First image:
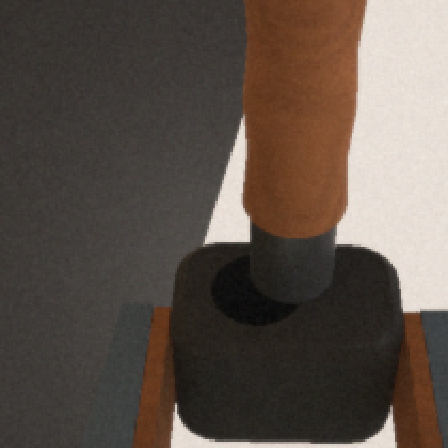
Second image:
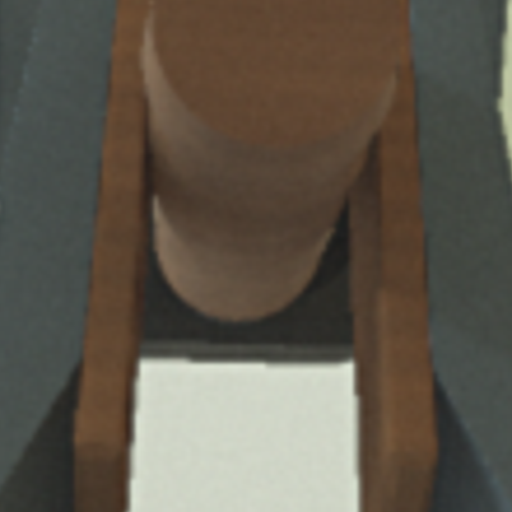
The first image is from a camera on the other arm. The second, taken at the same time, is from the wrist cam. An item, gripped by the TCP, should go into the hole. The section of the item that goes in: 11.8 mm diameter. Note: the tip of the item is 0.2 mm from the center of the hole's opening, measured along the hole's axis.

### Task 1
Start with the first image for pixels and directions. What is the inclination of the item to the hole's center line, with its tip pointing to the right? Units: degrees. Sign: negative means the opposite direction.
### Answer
0
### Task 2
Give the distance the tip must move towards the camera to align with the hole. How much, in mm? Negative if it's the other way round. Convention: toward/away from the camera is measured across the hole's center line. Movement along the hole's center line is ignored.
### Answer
+3.1
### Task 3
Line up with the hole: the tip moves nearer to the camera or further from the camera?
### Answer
Nearer
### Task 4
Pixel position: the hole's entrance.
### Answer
[257, 288]
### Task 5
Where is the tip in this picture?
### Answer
[291, 272]
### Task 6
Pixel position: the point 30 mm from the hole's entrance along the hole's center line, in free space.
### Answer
[260, 122]
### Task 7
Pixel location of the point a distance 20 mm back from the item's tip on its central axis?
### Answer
[296, 167]
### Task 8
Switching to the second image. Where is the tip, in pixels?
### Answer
[235, 255]
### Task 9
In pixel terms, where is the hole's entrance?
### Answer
[288, 222]
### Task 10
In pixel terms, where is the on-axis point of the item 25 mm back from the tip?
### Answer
[242, 212]
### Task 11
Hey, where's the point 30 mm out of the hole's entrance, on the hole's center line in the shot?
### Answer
[307, 164]
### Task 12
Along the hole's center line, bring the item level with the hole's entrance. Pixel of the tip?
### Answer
[235, 255]
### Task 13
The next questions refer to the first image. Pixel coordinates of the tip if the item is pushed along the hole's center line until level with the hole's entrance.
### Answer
[290, 273]
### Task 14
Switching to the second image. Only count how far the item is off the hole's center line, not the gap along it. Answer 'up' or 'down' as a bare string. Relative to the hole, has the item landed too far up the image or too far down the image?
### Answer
down
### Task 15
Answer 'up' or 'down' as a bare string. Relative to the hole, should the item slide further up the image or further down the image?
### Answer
up
